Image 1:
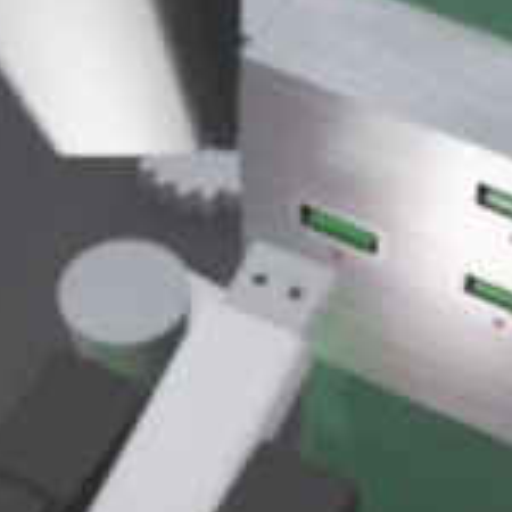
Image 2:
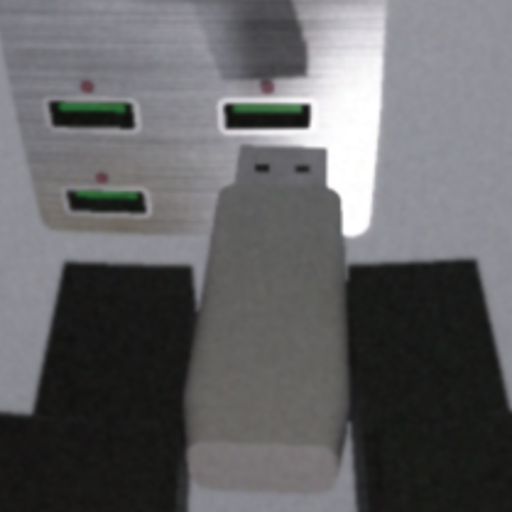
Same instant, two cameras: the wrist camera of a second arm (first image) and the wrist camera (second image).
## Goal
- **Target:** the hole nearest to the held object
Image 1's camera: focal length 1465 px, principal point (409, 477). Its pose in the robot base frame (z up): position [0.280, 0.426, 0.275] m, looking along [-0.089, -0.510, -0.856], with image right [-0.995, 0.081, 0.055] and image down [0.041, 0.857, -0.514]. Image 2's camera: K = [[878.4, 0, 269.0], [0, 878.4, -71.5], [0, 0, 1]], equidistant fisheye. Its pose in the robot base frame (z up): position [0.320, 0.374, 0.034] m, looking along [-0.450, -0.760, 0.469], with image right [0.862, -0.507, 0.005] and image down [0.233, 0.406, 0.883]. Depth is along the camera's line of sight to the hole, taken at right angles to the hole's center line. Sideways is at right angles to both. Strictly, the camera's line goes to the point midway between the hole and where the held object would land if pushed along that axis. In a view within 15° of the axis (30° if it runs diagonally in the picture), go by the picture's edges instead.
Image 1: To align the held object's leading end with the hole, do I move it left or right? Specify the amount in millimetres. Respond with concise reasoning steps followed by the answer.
Tip at (296, 261), hole at (338, 229)
Gap along the axis ≈ 8.4 mm
Pushed straight in, it lands at (325, 220)
Its miss has a component of 15.7 px left
Scale that way ≈ 7.17 px/mm
Offset = 15.7 / 7.17 = 2.2 mm
Final answer: right, 2.2 mm
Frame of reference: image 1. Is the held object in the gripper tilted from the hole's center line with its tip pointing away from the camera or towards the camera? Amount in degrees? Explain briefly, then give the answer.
If it were straight, the held object would be seen about 56° from end-on
It's seen about 64° from end-on
Its back end leans 64 - 56 = 8° away from the camera, so its tip points towards the camera
Final answer: towards, 8 degrees
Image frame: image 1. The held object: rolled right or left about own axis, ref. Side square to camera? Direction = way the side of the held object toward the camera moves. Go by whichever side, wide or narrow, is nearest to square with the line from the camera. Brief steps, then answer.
Across its tip, its midline runs from (257, 247) to (336, 276)
Square to the camera, that would run from (258, 240) to (334, 282)
So it's rolled about 18° left
Final answer: left
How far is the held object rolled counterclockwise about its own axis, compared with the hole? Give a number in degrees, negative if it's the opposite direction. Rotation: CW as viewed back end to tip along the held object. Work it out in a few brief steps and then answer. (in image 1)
Across its tip, its midline runs from (257, 247) to (336, 276)
Matched to the hole, that would run from (257, 247) to (336, 276)
So it's rolled about 0°
Final answer: 0
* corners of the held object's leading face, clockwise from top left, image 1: (255, 238), (335, 267), (337, 284), (259, 255)
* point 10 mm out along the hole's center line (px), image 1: (304, 278)
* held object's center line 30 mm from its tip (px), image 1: (199, 443)
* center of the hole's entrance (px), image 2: (267, 116)
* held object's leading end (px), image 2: (283, 158)
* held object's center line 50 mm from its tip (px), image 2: (263, 455)
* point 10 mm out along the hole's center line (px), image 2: (268, 163)
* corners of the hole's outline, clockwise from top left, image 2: (223, 102), (312, 101), (311, 129), (224, 129)
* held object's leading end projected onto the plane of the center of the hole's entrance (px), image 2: (282, 119)
